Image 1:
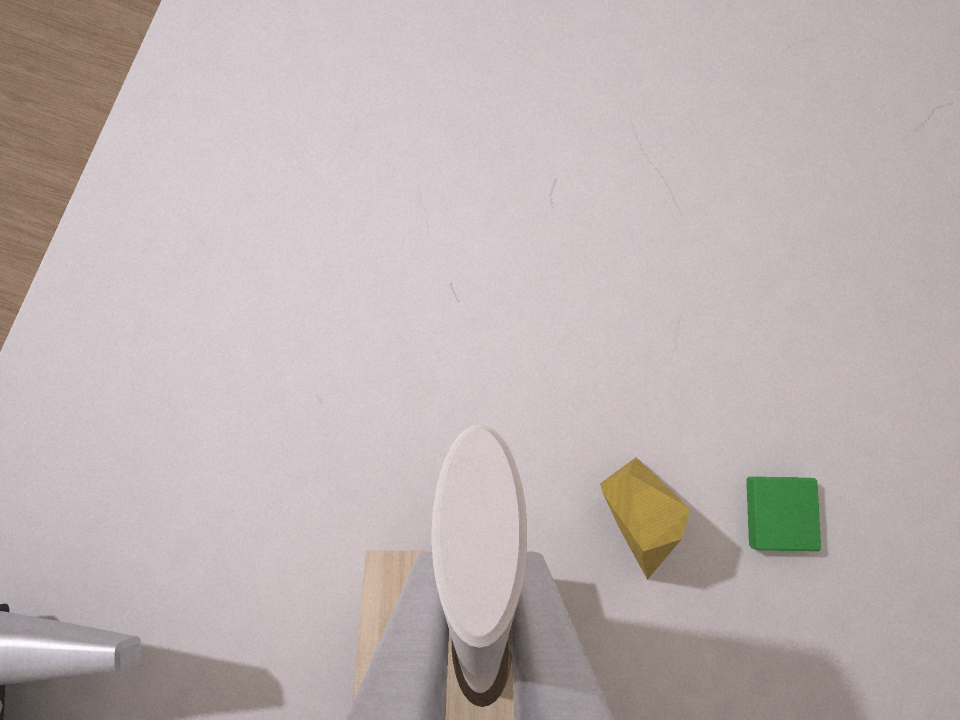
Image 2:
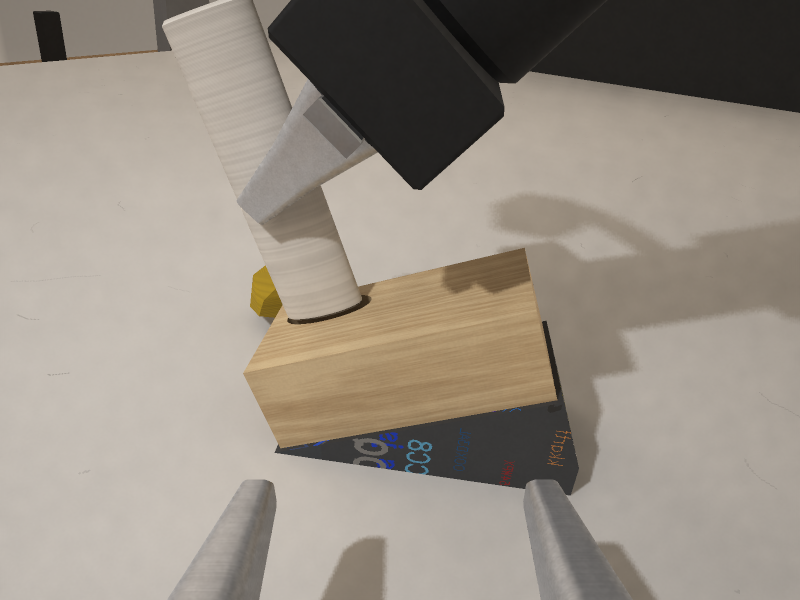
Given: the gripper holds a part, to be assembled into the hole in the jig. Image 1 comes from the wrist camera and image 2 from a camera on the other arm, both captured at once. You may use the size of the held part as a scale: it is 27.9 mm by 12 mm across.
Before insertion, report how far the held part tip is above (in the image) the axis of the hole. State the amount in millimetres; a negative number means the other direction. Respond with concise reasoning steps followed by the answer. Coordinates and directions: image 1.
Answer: Tip at [480, 632], hole at [482, 636]
Gap along the axis ≈ 0.2 mm
Pushed straight in, it lands at [480, 632]
Its miss has a component of 4.2 px toward the top of the picture
Scale that way ≈ 4.19 px/mm
Offset = 4.2 / 4.19 = 1.0 mm
Answer: +1.0
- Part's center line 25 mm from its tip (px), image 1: [480, 617]
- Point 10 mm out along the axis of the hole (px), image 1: [482, 631]
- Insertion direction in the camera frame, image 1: [0.00, 0.50, 0.86]
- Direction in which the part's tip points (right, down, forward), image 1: [0.00, 0.50, 0.87]
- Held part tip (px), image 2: [325, 310]
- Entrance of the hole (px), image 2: [328, 309]
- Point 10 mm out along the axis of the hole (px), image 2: [318, 284]
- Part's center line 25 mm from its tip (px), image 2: [300, 246]
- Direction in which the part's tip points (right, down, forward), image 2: [0.29, 0.86, 0.42]
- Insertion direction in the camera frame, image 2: [0.29, 0.86, 0.42]
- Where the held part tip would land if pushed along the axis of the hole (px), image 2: [325, 310]
